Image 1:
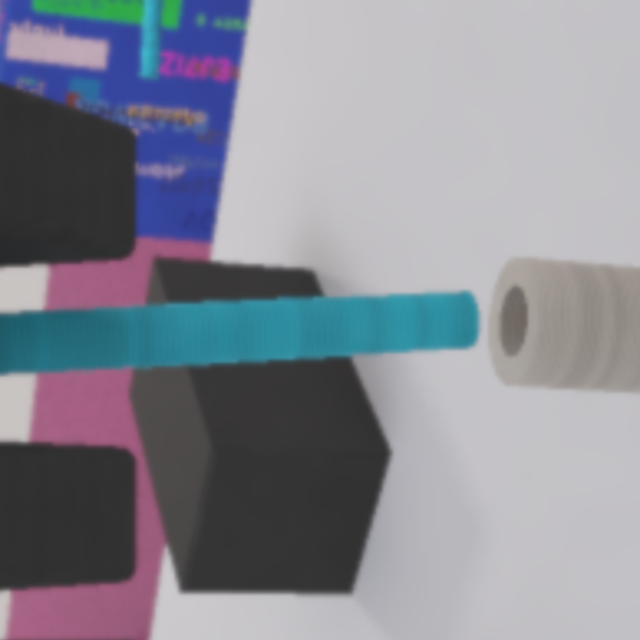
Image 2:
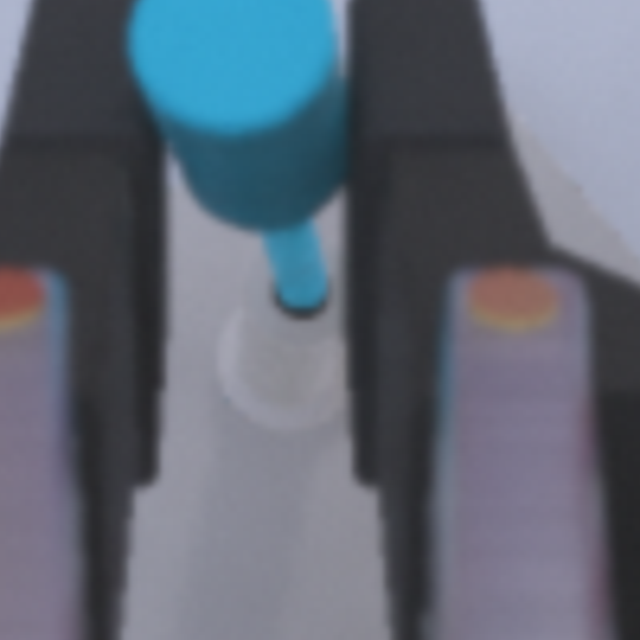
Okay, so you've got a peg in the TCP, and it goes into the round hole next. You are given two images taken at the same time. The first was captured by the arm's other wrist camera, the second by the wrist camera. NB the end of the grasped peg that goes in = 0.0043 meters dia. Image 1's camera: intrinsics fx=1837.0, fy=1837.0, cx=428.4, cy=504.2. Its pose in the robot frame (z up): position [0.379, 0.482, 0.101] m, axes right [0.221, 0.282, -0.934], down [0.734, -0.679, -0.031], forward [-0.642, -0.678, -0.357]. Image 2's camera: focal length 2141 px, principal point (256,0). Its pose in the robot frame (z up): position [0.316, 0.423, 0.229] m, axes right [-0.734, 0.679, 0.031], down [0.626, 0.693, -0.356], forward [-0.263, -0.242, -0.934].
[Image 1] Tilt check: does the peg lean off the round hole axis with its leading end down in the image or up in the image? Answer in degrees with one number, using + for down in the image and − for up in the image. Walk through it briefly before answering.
Leading end at (468,319)
30 mm back along its center line: (70,340)
If it were straight, that would be at (68,290)
The difference has a component of 49.1 px down in the image
At about 14.48 px/mm, that's 49.1 / 14.48 = 3.4 mm
Its tail end leans asin(3.4 / 30) = 7° that way, so its leading end points up in the image
Answer: -7
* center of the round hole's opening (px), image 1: (513,321)
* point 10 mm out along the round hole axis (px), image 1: (389,312)
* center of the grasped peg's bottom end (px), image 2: (302,282)
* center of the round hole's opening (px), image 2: (301,290)
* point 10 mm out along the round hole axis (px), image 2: (308,262)
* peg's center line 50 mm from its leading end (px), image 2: (252,103)
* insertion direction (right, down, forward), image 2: [-0.03, 0.36, 0.93]
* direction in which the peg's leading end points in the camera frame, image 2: [0.08, 0.35, 0.93]
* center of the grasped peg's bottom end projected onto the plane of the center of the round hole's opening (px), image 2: (300,292)
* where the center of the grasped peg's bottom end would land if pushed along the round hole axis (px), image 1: (514,323)
